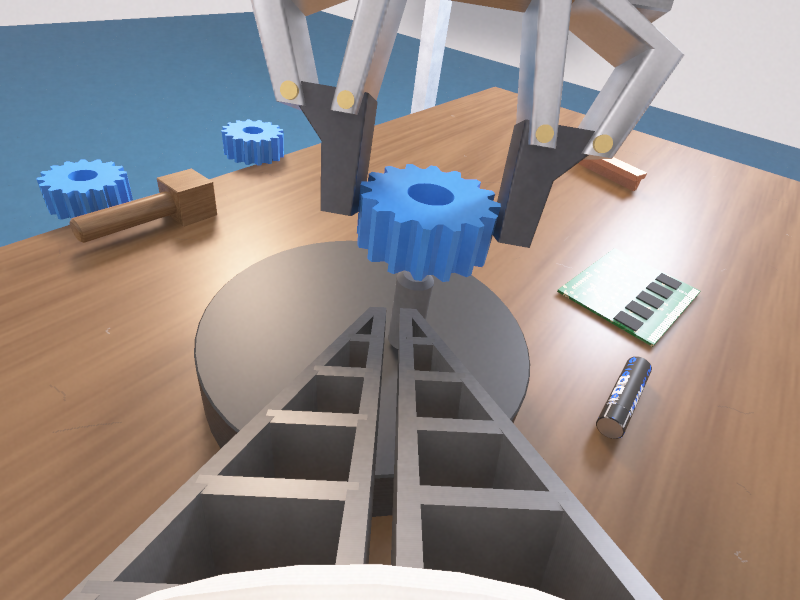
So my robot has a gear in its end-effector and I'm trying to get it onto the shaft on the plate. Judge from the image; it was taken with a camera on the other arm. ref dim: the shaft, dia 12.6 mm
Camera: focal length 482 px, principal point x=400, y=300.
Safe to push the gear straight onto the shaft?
Yes. It's lined up and straight, so slide it straight on.
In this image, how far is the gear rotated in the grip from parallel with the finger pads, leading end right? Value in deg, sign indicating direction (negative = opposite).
0
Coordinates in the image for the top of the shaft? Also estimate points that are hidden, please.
x=416, y=274
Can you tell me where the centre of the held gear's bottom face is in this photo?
x=422, y=242
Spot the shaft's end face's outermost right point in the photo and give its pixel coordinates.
x=429, y=276
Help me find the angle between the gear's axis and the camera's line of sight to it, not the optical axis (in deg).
59°
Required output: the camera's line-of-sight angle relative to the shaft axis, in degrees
55°
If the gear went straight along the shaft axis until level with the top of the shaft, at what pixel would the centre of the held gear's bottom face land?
x=416, y=274
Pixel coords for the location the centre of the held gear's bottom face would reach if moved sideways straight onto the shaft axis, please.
x=422, y=242
